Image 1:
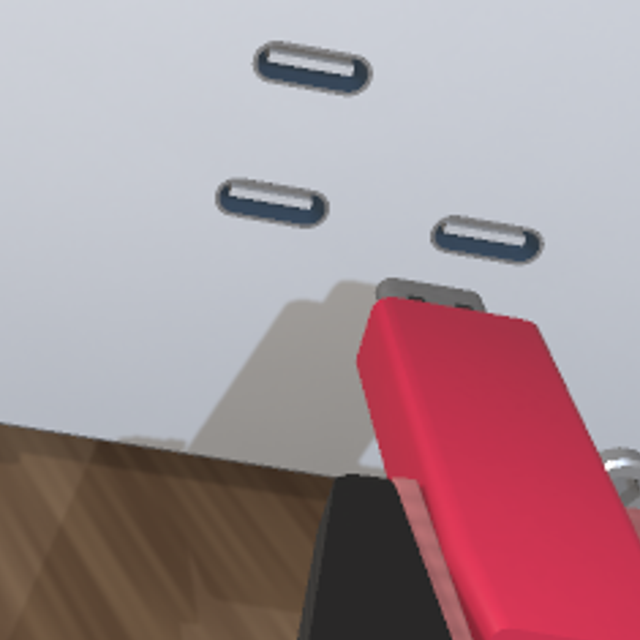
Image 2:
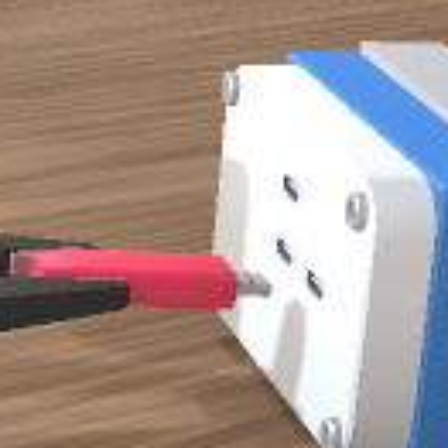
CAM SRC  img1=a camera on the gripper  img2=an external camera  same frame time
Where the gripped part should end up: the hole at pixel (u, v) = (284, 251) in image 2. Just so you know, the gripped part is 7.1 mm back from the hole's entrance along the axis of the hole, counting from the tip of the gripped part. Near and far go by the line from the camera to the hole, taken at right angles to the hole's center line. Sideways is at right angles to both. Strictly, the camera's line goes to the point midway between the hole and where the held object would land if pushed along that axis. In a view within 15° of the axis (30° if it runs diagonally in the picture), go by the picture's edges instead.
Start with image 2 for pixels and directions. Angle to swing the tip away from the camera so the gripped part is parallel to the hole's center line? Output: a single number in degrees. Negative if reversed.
+1
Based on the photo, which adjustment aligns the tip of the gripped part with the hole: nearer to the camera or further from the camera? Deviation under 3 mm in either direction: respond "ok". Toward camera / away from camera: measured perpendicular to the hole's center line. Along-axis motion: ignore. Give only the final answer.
further
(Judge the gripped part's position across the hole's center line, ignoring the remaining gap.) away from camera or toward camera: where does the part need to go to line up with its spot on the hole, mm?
away from camera, 10.6 mm
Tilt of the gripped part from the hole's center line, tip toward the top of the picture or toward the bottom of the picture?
down
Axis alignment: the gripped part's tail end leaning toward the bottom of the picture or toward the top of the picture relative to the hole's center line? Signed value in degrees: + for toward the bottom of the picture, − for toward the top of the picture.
-3
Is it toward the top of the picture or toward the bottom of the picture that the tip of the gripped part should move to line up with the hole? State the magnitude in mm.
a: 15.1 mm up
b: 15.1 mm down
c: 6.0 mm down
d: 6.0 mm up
d
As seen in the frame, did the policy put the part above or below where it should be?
Below
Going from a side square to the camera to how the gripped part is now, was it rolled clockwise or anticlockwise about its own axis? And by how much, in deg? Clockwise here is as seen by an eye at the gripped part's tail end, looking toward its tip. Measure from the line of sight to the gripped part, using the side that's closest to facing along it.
Can't tell exactly from this view: probably between 28° clockwise and 6° anticlockwise. I'd look again from closer, or from another side.
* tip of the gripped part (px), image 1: (427, 296)
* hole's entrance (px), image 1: (272, 203)
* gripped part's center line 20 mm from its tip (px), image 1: (483, 446)
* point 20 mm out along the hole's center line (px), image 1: (307, 344)
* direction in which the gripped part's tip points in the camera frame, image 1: [0.05, -0.43, 0.90]
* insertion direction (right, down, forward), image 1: [0.02, -0.47, 0.88]
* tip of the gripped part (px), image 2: (265, 284)
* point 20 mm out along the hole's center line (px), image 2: (179, 251)
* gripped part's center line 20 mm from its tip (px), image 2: (156, 279)
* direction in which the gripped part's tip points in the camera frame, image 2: [0.98, 0.05, 0.21]
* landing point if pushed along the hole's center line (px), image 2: (303, 284)
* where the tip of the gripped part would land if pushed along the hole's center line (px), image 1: (409, 249)
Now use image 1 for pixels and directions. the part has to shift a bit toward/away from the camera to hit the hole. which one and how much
toward, 7.9 mm
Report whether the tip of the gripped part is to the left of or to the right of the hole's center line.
right
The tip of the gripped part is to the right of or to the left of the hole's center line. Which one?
right
